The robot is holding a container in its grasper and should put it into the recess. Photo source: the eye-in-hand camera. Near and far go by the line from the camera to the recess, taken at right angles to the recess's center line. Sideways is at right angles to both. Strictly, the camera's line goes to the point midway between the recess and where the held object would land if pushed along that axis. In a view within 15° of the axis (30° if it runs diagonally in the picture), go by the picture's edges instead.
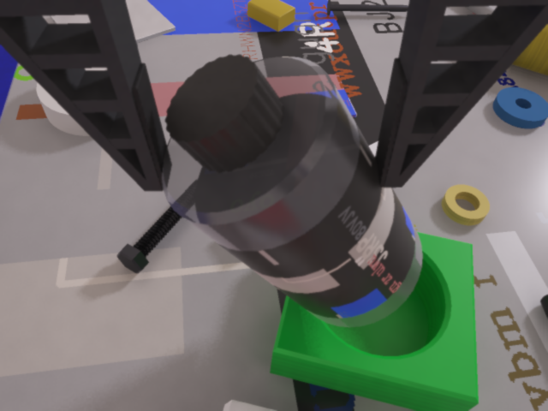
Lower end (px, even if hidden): (355, 262)
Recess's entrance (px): (379, 289)
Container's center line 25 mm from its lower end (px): (329, 233)
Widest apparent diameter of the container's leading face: 123 px
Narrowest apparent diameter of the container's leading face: 108 px
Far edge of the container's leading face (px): (370, 208)
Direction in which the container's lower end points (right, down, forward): [0.47, 0.48, 0.74]
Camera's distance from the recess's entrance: 18.8 cm
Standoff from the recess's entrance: 13 mm
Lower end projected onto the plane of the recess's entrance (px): (349, 280)
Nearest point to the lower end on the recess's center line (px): (388, 271)
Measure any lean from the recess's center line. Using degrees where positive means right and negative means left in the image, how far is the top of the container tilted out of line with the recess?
-26°
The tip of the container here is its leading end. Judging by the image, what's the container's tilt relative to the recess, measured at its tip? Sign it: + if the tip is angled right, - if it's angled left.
26°
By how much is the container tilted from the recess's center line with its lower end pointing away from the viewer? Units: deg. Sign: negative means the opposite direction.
20
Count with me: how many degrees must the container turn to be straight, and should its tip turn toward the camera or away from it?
20 degrees, toward the camera.
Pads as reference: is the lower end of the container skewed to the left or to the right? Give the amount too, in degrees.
27 degrees right
